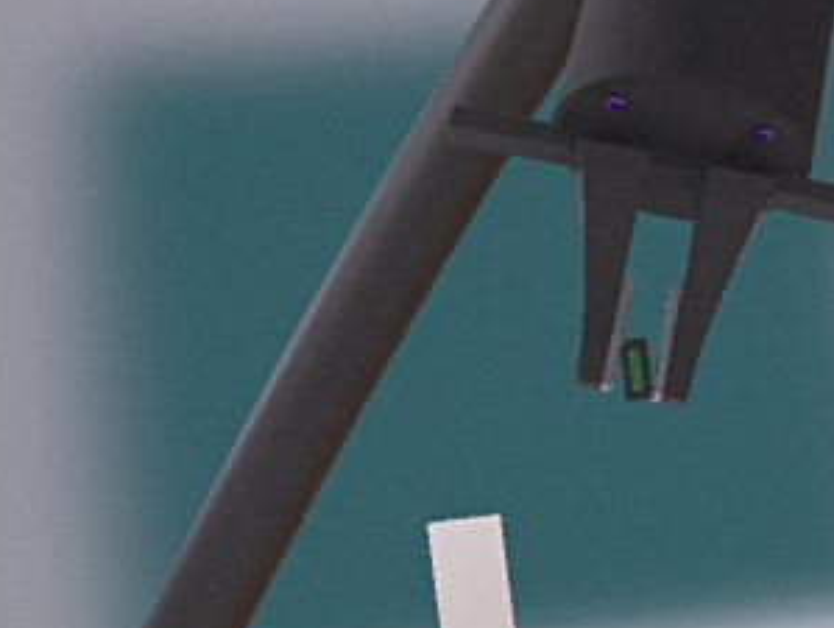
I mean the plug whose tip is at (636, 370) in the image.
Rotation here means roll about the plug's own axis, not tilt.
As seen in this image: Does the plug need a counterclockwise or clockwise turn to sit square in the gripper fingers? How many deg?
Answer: 18° clockwise
